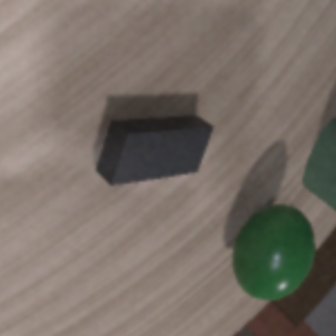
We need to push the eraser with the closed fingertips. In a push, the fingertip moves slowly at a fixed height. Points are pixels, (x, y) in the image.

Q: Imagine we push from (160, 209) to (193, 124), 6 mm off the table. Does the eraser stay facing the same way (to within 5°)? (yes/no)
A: no
